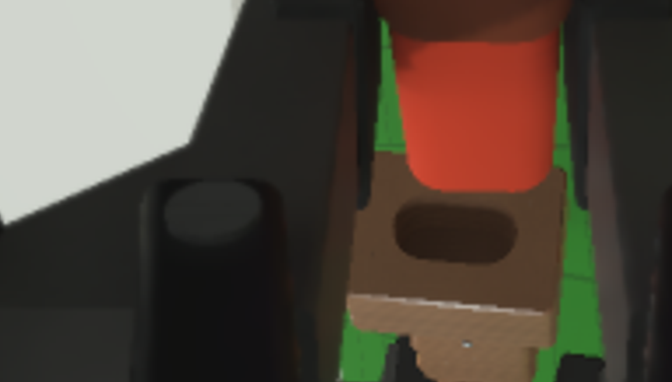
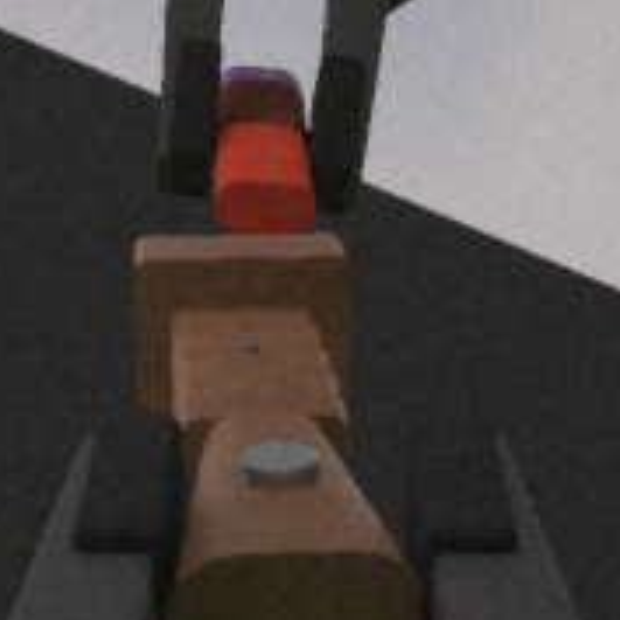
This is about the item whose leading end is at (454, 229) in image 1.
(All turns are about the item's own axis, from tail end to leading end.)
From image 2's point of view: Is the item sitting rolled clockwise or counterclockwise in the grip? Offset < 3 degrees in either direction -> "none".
none
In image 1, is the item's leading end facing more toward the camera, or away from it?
Toward
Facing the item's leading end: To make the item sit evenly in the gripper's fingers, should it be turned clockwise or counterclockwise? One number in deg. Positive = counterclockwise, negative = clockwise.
0
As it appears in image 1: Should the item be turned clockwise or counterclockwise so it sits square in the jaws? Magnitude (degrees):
0 degrees
